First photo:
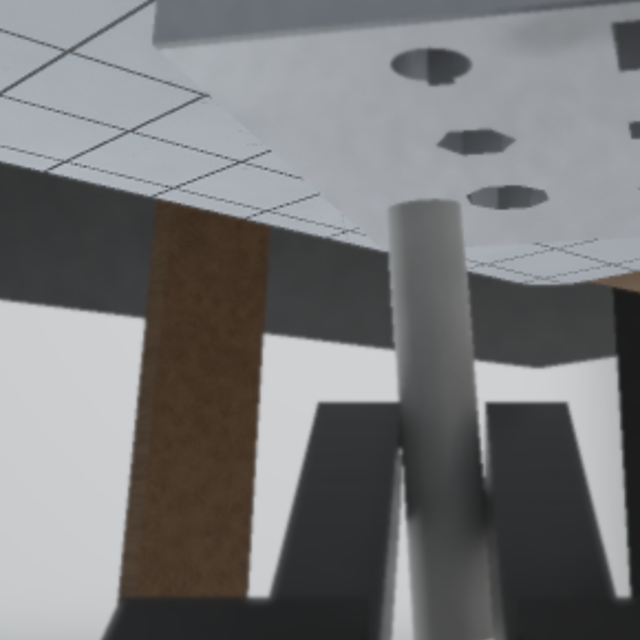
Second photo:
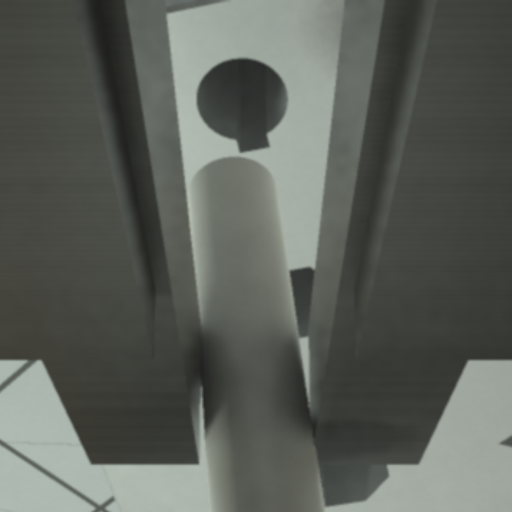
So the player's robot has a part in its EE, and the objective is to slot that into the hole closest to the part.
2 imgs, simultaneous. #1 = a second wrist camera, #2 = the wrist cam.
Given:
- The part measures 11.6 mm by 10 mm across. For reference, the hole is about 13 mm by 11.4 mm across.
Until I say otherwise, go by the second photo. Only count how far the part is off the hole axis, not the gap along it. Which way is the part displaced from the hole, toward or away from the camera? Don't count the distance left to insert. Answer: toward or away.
away
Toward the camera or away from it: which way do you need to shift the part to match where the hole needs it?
Toward
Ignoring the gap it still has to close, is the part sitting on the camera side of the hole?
No
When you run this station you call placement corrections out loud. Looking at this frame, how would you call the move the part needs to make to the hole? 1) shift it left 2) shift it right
2
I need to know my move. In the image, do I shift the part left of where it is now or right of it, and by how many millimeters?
Right of it, 1 mm
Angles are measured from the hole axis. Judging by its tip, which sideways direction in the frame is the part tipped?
Left
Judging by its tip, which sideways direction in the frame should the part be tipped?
Right
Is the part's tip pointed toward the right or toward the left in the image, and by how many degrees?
Toward the left, 4°
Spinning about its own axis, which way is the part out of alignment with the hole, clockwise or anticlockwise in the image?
It's out clockwise.
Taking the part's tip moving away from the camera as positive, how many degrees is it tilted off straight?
-4°
